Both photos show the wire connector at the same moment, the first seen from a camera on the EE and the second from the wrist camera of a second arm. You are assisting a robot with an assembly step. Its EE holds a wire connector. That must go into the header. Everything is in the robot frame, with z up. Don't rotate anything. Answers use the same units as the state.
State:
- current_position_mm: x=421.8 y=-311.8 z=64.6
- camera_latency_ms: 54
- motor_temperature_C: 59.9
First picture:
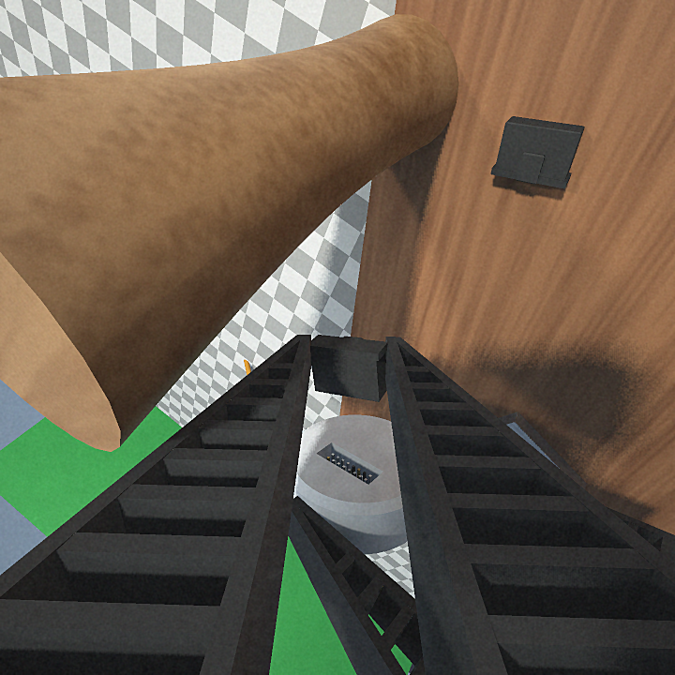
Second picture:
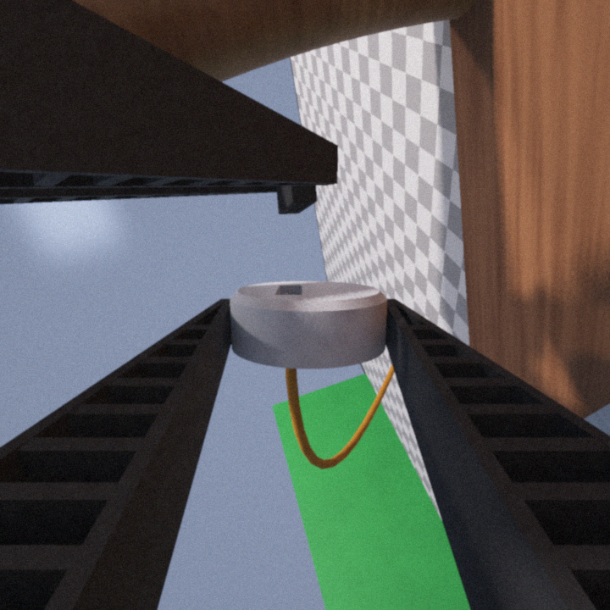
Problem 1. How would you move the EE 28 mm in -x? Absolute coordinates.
x=393.8 y=-311.8 z=64.6
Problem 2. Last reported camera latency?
54 ms
